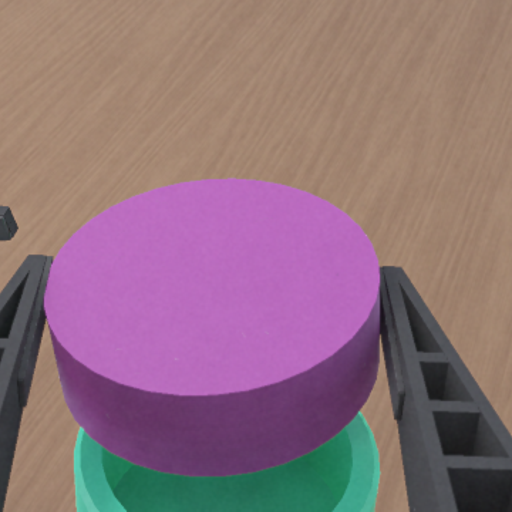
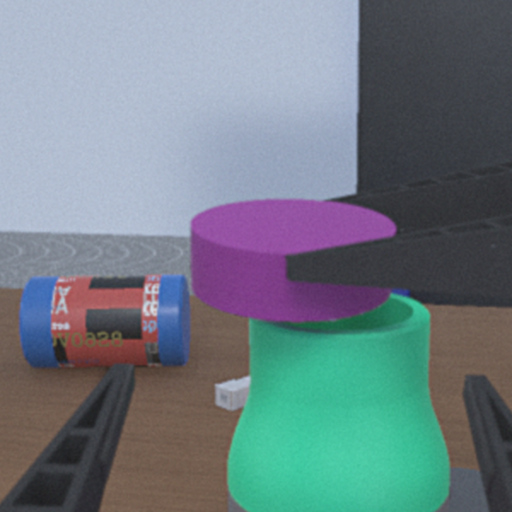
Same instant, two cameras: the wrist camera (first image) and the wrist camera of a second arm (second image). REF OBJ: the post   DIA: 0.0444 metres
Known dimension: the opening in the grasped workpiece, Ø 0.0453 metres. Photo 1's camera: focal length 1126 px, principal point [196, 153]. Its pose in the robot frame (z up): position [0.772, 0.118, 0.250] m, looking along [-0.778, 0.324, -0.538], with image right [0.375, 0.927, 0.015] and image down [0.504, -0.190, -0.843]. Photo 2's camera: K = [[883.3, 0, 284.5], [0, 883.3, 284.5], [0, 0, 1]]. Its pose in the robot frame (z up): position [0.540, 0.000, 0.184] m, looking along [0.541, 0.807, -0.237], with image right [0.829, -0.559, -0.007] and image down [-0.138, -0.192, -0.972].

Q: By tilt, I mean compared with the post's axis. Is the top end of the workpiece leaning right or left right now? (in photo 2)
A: Right

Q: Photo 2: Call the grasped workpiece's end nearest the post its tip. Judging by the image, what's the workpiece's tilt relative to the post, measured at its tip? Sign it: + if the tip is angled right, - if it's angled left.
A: -2°

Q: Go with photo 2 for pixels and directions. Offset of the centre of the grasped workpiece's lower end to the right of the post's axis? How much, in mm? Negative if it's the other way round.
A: -11.6

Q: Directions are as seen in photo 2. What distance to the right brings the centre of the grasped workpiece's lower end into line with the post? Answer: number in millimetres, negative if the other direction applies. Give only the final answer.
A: 11.6

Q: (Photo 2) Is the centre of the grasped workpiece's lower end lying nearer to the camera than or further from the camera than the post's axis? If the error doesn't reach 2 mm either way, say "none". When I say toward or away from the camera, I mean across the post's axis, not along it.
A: nearer

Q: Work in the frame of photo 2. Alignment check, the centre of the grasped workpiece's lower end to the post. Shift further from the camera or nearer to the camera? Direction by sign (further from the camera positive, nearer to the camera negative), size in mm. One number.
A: 4.1

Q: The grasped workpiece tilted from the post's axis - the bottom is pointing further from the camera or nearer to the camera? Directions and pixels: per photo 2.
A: further
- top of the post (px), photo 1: [226, 447]
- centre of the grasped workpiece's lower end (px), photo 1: [218, 352]
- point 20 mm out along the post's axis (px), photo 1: [231, 344]
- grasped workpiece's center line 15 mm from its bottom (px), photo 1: [210, 275]
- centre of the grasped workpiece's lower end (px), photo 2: [291, 285]
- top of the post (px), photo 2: [339, 309]
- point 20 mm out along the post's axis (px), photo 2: [339, 229]
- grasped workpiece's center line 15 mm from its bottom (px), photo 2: [292, 225]
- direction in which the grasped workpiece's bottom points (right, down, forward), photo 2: [-0.02, 0.94, 0.33]
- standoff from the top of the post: 7.1 mm
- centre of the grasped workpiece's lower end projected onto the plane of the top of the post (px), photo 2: [291, 313]
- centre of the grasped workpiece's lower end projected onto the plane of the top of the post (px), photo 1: [217, 387]
